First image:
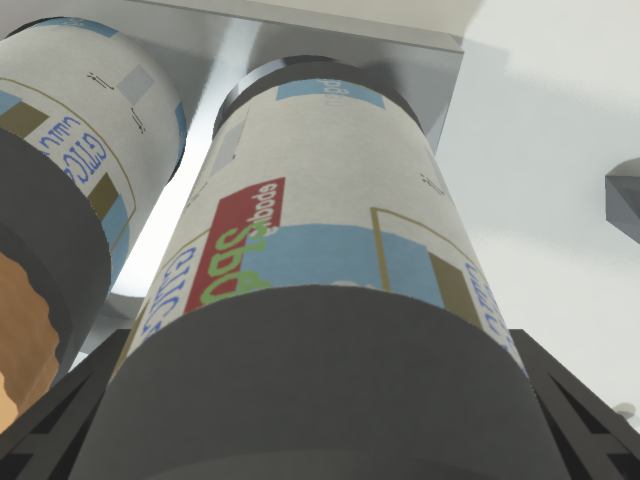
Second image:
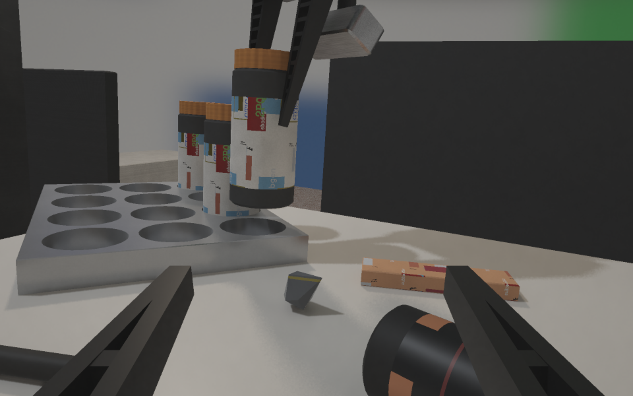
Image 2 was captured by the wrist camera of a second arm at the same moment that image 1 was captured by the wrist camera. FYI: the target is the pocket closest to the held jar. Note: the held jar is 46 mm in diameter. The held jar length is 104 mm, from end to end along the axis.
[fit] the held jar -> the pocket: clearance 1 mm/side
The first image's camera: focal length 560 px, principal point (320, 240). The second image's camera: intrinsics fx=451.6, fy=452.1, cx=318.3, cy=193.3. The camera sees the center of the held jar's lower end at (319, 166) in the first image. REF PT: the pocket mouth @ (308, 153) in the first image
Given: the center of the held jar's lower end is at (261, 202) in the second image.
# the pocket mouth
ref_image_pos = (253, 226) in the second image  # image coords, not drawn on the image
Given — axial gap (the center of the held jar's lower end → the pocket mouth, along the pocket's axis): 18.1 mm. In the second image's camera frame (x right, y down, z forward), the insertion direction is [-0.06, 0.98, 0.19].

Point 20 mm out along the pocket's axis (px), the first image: (306, 190)
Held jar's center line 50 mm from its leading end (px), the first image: (319, 315)
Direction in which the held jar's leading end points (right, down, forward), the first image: [0.00, -0.53, 0.85]
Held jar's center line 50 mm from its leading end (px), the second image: (264, 132)
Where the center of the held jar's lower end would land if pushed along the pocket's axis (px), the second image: (260, 226)
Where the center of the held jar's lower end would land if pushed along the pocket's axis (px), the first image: (319, 135)
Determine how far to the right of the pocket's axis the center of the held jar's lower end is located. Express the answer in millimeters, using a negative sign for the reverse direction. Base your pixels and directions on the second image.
+6
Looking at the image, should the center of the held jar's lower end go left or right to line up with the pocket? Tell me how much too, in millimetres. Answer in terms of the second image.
Left, 6 mm
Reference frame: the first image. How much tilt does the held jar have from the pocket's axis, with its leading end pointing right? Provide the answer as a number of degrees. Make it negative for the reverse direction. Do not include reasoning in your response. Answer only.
0
